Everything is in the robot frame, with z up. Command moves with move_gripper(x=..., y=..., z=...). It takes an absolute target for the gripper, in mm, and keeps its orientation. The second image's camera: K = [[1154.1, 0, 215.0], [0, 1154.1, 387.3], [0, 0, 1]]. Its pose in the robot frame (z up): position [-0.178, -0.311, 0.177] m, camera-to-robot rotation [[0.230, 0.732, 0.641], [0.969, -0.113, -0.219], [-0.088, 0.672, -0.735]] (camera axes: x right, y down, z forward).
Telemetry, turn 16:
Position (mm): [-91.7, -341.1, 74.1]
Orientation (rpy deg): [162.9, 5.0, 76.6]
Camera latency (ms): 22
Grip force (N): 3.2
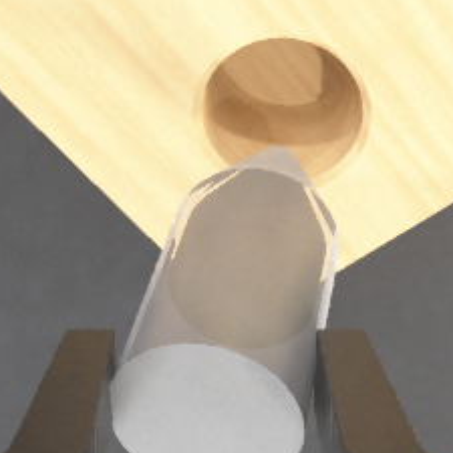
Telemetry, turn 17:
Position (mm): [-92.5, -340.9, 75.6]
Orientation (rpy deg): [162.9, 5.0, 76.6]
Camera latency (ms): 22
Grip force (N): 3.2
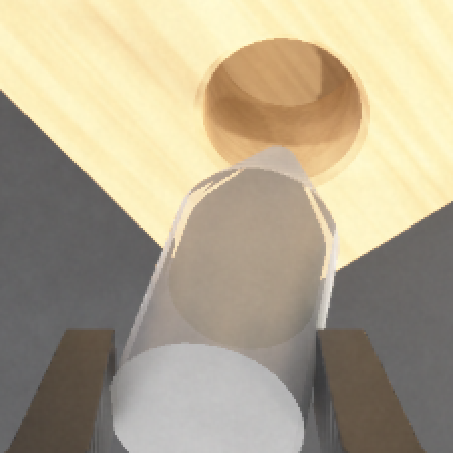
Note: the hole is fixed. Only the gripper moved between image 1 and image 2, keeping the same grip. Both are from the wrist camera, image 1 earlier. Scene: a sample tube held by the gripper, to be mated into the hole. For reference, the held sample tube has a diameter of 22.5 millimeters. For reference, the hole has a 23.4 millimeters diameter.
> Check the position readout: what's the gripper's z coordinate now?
75.6
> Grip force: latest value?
3.2 N
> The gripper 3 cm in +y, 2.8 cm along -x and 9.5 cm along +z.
move_gripper(x=-120.5, y=-310.9, z=170.6)
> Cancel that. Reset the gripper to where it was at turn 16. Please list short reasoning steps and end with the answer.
Now at [-92.5, -340.9, 75.6]
Move by [0.8, -0.2, -1.5]
x: -92.5 + 0.8 = -91.7
y: -340.9 - 0.2 = -341.1
z: 75.6 - 1.5 = 74.1
=> move_gripper(x=-91.7, y=-341.1, z=74.1)
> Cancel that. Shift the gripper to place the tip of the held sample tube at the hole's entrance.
move_gripper(x=-98.1, y=-339.5, z=72.8)
